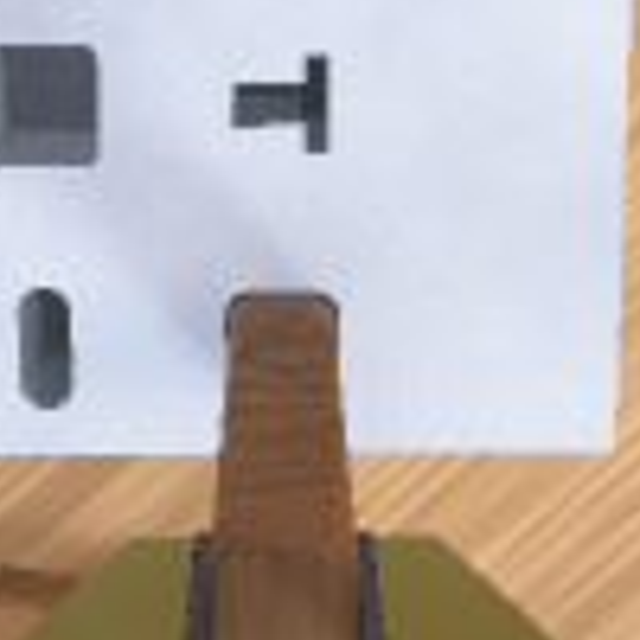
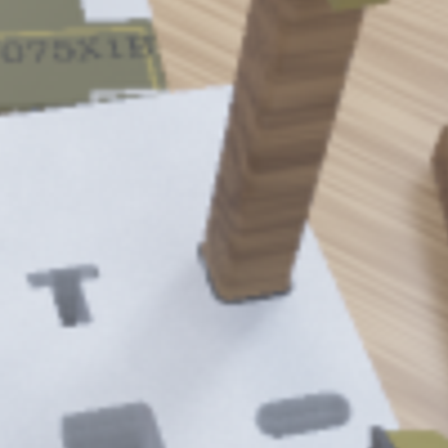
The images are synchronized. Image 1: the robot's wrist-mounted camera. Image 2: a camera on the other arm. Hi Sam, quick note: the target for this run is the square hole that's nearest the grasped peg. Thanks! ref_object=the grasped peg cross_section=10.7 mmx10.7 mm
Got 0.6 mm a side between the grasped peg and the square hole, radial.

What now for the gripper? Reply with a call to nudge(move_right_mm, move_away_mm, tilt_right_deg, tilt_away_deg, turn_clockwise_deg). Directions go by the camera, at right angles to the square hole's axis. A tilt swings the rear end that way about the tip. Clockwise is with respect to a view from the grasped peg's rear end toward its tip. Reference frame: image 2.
nudge(0.0, 0.0, 0, 0, 0)
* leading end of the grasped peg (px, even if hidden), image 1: (282, 347)
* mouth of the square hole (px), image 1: (282, 346)
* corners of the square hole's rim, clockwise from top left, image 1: (224, 292), (339, 291), (339, 400), (226, 401)
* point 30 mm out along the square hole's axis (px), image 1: (283, 440)
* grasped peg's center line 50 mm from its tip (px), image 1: (283, 523)
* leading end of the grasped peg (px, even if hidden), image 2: (244, 267)
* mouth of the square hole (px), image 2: (244, 267)
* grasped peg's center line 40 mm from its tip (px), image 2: (292, 64)
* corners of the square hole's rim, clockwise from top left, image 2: (192, 241), (271, 229), (298, 294), (217, 307)
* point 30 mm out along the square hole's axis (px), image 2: (279, 122)
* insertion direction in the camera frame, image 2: [-0.05, 0.64, 0.77]
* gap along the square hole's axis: 0 mm
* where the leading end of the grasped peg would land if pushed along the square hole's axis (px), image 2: (244, 267)
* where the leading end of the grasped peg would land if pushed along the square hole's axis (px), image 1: (282, 346)
